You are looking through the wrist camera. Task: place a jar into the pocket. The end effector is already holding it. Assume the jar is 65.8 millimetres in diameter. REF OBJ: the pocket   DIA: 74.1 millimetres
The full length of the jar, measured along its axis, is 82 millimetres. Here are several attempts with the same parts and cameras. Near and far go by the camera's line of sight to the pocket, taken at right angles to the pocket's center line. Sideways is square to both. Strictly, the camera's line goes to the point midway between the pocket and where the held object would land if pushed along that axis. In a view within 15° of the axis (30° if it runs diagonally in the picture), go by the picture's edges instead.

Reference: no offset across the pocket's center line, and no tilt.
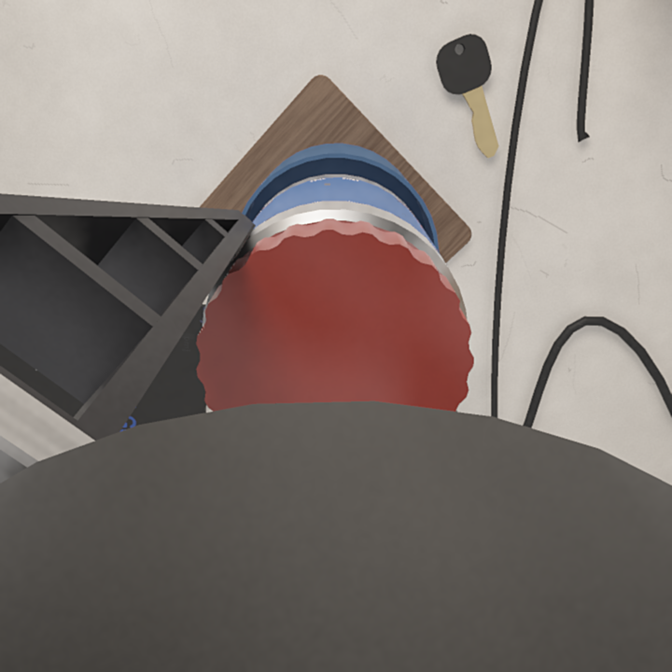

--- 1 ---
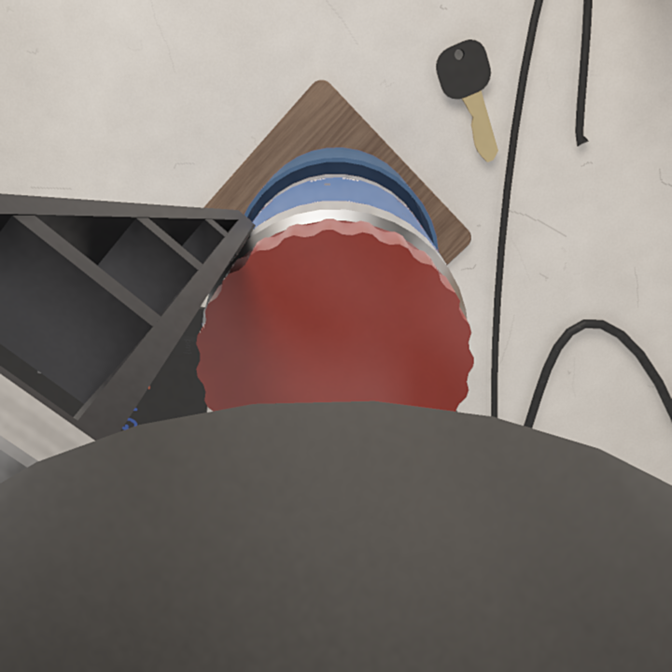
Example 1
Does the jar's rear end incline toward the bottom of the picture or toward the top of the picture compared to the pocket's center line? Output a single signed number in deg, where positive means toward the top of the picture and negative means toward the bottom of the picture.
0

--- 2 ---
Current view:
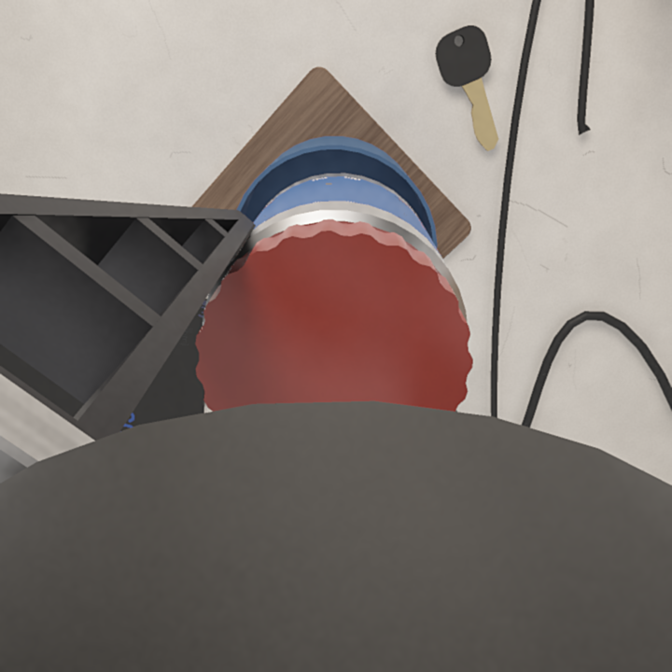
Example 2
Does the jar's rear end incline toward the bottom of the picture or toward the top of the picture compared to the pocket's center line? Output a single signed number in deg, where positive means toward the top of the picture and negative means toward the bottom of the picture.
0

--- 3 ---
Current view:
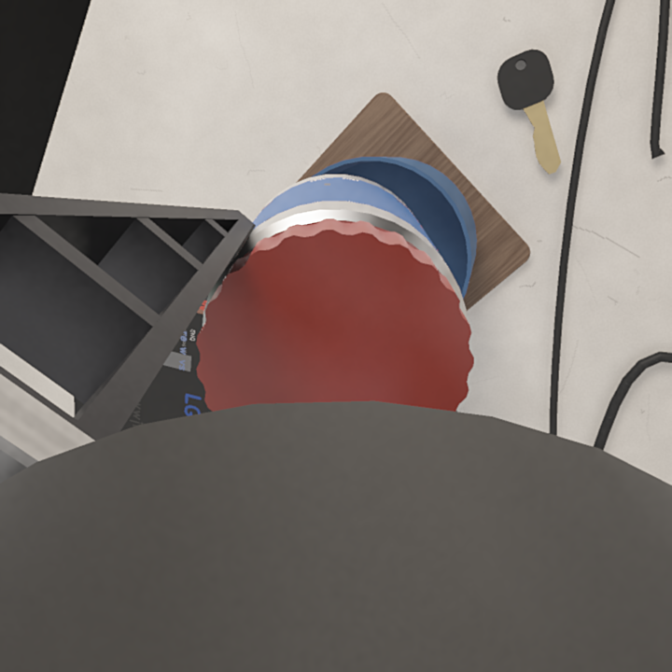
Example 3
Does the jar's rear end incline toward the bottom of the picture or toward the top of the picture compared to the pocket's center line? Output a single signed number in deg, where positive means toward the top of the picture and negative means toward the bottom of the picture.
-5

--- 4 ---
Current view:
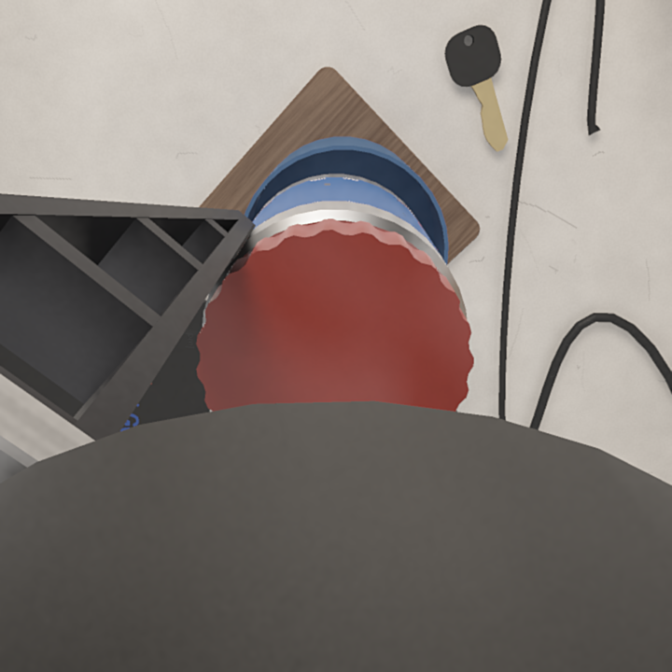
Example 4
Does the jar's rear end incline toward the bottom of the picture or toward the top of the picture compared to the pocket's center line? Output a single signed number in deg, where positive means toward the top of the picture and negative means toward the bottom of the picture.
0

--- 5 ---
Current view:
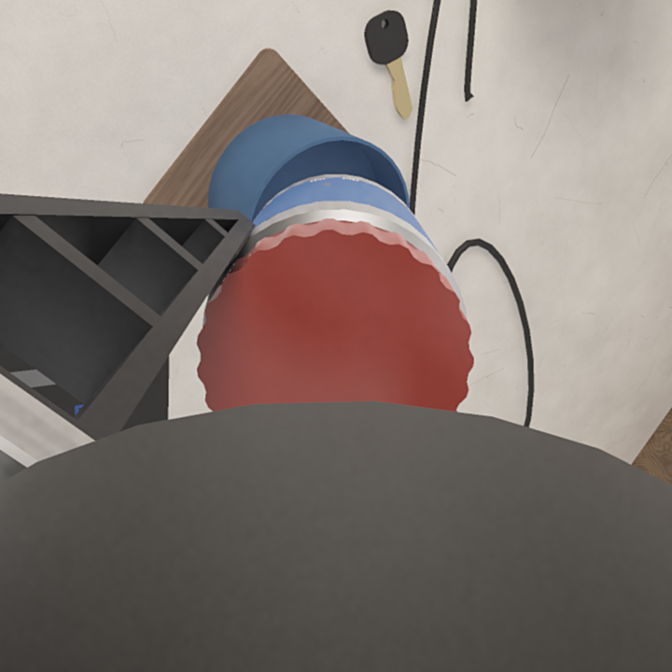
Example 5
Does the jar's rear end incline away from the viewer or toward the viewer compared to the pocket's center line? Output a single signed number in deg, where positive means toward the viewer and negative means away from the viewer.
27

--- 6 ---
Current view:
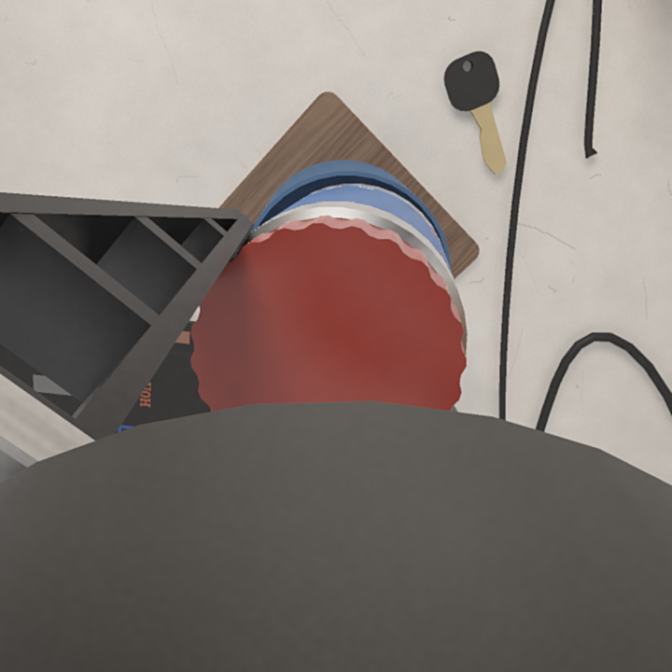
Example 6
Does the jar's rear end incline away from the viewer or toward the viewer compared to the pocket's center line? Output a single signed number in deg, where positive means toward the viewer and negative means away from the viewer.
3

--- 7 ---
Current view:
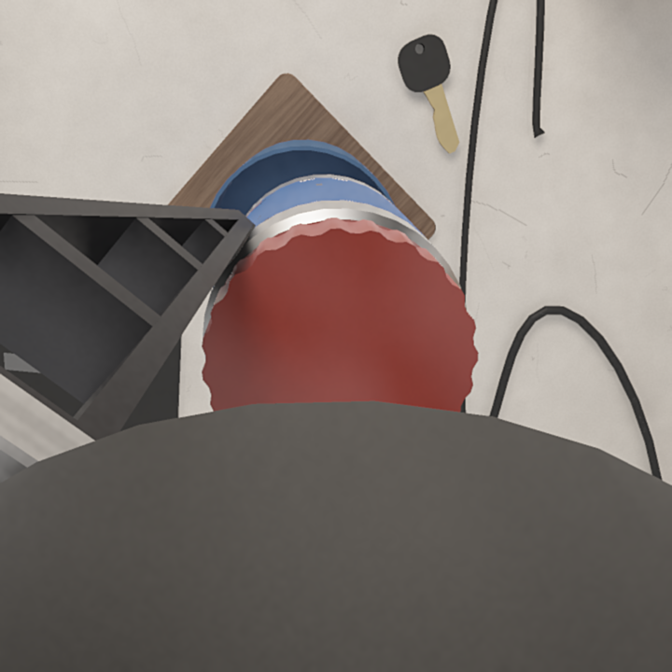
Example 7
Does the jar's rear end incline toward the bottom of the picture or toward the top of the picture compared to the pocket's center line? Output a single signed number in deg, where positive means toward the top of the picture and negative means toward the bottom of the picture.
-1
